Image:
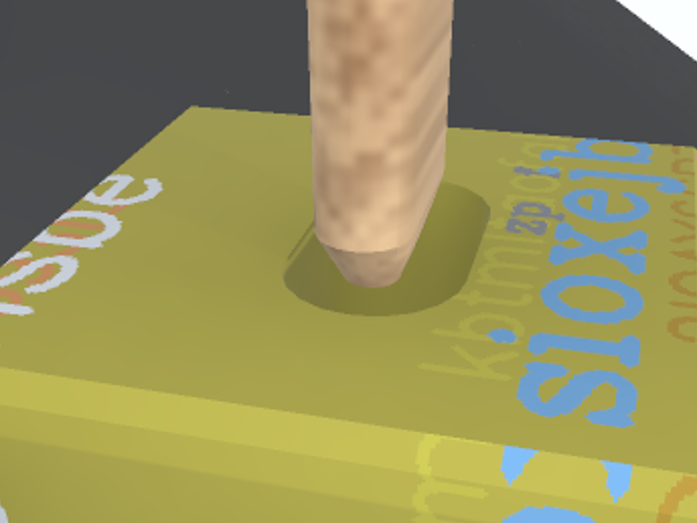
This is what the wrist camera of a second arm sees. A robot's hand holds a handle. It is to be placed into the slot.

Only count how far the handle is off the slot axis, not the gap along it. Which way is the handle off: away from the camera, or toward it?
toward
